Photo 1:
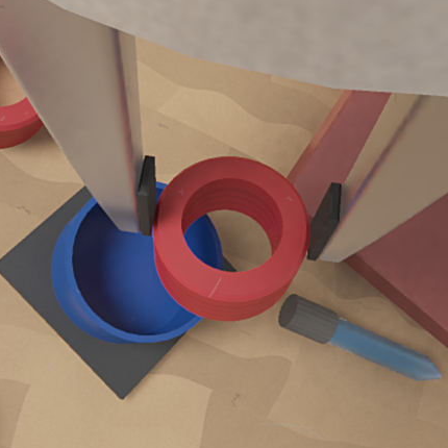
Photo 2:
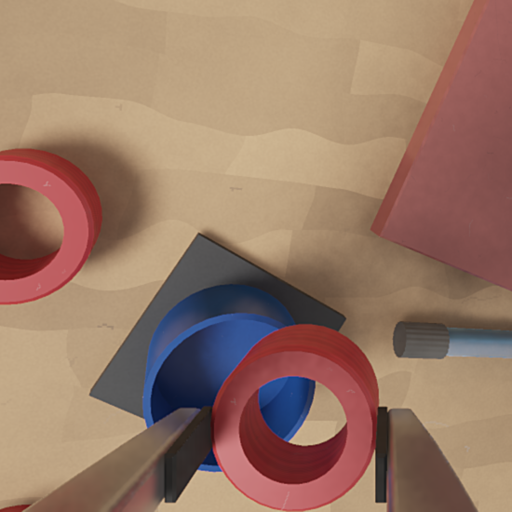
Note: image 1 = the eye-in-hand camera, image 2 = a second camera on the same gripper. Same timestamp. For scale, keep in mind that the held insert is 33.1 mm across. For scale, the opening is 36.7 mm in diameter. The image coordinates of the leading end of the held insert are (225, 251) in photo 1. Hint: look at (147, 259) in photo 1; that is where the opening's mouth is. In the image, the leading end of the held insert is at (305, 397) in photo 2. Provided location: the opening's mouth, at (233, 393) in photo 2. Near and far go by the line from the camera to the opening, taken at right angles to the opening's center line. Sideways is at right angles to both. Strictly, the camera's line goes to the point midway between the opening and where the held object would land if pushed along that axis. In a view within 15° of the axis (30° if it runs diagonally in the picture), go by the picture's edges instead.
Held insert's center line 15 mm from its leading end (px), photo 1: (231, 227)
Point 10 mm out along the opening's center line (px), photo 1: (159, 253)
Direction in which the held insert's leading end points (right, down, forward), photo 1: [-0.04, 0.38, 0.92]
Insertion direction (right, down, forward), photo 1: [-0.35, 0.18, 0.92]
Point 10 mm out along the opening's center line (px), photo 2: (237, 415)
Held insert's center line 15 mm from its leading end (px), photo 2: (294, 426)
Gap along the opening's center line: 0.0132 m
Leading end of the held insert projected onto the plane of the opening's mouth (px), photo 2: (294, 371)
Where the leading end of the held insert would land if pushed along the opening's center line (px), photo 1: (205, 259)
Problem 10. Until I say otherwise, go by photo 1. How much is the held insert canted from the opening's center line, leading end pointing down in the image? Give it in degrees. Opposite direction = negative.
18
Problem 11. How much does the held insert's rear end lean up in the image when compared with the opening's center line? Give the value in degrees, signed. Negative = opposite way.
18
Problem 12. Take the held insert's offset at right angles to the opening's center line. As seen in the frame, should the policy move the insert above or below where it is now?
Above
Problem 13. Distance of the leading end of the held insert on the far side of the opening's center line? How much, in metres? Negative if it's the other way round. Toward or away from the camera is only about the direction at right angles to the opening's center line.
0.0140
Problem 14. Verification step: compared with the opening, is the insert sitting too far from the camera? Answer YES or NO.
YES
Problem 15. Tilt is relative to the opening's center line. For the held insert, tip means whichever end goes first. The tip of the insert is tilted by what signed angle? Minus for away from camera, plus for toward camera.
-12°
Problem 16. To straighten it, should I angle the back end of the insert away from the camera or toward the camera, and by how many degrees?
Away from the camera, 12 degrees
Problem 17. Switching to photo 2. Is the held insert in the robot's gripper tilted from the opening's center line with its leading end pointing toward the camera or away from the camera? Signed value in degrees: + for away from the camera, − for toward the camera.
13
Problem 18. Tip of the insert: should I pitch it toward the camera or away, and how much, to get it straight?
Toward, 13°
